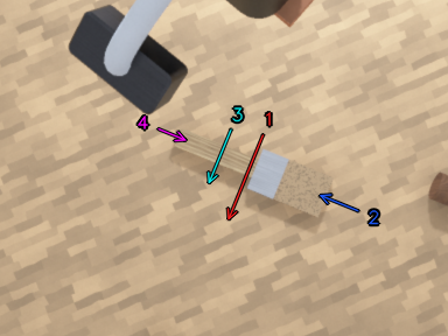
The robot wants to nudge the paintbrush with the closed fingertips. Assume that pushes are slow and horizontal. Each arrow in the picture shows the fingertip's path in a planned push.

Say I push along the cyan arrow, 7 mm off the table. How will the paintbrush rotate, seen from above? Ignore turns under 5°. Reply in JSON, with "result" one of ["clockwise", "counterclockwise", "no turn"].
{"result": "counterclockwise"}
